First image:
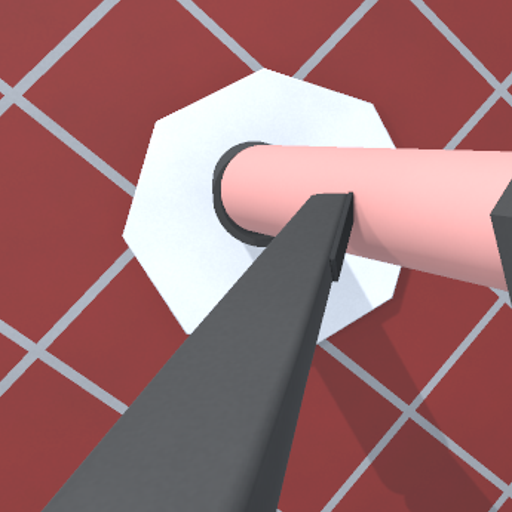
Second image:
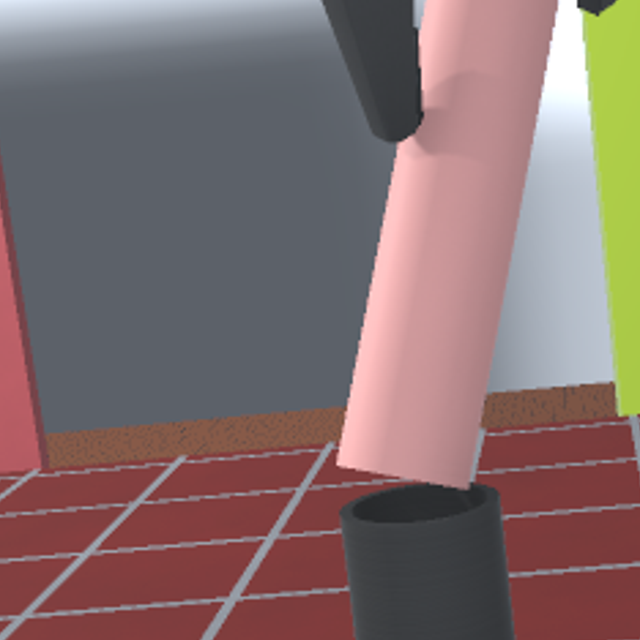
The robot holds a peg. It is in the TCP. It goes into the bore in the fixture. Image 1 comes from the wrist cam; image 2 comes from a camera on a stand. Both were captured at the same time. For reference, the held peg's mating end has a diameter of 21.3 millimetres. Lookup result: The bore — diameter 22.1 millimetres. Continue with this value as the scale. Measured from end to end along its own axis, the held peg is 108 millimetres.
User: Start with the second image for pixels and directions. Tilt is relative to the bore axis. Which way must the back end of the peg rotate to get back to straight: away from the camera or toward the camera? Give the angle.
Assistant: Toward the camera, 14°
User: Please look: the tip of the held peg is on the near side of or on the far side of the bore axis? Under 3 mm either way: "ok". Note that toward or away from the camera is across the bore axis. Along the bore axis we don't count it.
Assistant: ok
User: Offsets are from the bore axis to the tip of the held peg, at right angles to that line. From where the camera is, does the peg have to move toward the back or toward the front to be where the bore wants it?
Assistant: front
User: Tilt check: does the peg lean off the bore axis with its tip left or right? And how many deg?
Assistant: 17 degrees left
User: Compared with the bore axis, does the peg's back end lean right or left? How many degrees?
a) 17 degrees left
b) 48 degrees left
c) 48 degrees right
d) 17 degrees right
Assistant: d
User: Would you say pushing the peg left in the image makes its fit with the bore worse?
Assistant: Yes
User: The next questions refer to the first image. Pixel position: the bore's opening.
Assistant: (267, 196)
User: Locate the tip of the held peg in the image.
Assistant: (263, 188)
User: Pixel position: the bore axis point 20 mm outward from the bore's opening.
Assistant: (273, 205)
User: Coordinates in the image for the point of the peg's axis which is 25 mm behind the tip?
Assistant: (315, 195)
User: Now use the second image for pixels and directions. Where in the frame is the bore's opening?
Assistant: (419, 503)
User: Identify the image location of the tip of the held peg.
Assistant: (402, 477)
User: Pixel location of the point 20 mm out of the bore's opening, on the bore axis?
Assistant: (405, 380)
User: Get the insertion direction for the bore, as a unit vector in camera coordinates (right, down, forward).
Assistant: [0.10, 0.98, 0.18]
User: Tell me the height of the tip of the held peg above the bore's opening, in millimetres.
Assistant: 4.1
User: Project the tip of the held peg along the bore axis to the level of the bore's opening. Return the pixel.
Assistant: (405, 502)
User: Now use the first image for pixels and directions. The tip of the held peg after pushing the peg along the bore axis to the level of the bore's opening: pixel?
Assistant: (262, 187)
